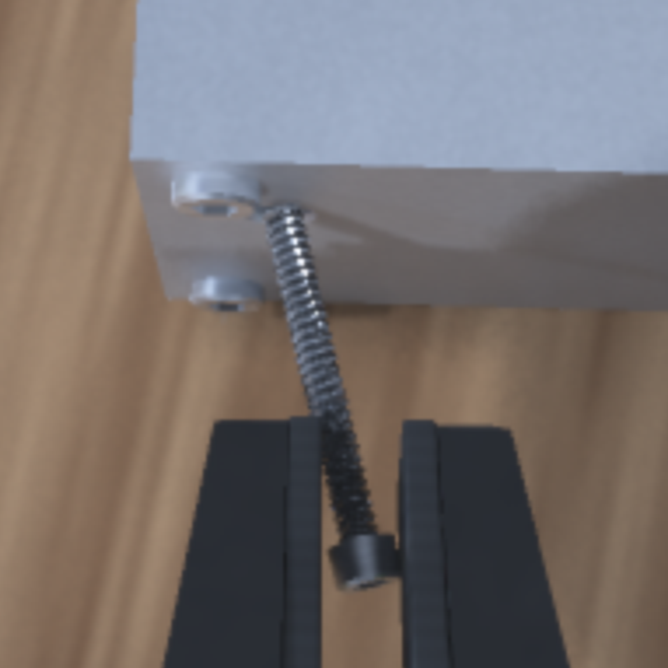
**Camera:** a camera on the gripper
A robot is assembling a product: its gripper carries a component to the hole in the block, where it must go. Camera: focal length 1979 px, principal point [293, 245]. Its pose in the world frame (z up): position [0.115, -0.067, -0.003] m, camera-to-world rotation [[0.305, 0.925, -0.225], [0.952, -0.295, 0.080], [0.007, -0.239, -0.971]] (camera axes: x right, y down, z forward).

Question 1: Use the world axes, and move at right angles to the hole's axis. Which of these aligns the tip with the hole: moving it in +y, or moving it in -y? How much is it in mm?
0.1 mm -y
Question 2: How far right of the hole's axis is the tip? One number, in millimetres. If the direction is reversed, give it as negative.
0.1
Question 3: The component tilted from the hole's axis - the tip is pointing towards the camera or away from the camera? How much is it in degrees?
5° away
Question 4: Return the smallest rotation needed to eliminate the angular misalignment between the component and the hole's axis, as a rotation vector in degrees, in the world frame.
[2, 5, -14]
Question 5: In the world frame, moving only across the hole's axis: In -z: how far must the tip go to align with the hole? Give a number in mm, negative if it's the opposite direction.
3.1
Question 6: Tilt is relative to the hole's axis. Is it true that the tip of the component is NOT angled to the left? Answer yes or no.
no
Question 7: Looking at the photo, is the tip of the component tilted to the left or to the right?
To the left.
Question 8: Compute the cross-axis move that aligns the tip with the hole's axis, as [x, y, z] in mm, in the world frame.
[0.0, -0.1, -3.1]
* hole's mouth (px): [279, 215]
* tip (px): [281, 210]
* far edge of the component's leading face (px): [281, 217]
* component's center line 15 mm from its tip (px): [329, 412]
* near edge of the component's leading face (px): [281, 203]
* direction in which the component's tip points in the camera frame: [-0.22, -0.92, 0.31]
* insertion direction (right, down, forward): [0.03, -0.97, 0.24]
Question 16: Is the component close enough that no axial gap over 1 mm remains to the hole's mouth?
yes
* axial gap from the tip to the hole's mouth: 0.5 mm
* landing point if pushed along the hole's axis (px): [281, 204]
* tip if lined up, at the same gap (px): [279, 221]
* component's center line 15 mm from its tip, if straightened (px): [275, 421]
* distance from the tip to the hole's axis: 3.1 mm
